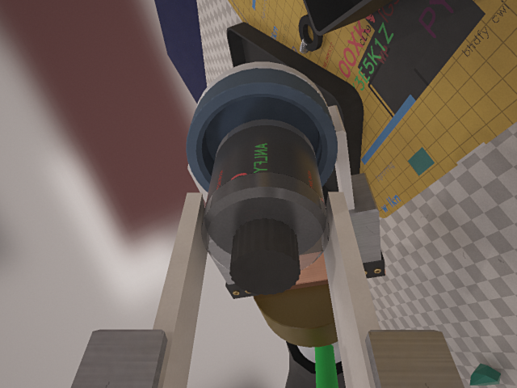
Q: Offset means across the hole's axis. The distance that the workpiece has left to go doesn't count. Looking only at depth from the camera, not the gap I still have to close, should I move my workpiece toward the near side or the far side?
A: Toward the near side.
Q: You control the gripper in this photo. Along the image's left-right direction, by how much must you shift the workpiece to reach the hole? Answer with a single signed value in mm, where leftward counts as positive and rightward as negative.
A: +1.5 mm
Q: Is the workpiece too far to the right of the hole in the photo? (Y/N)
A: Y
